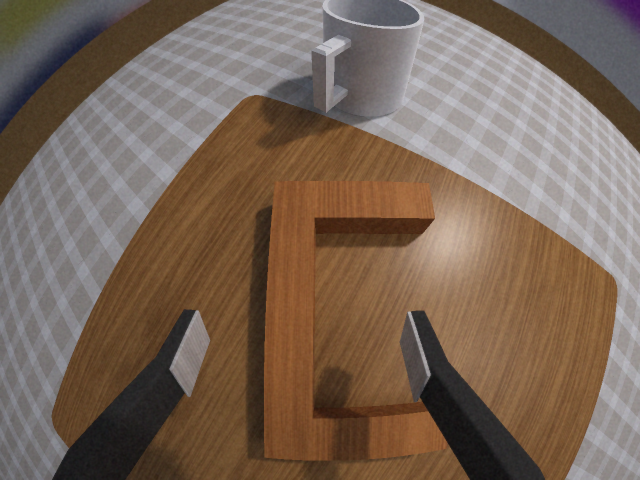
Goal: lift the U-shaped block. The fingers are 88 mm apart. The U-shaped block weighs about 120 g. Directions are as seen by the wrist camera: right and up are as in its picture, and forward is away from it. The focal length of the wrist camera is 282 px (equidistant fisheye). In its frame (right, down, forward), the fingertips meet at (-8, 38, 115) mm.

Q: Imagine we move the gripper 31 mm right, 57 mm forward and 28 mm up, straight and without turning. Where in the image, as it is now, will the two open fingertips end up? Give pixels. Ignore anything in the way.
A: (286, 257) and (425, 255)

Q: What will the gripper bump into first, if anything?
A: The U-shaped block

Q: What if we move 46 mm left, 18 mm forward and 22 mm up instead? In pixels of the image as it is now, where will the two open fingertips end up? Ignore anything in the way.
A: (143, 270) and (300, 274)

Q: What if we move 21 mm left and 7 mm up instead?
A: (165, 308) and (356, 314)

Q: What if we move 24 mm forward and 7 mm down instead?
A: (223, 325) and (390, 325)

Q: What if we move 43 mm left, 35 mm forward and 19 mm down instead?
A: (167, 333) and (307, 342)

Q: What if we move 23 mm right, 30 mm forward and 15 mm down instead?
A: (267, 338) and (425, 334)

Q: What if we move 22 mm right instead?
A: (252, 330) and (448, 324)

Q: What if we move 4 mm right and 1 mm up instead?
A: (212, 324) and (411, 325)
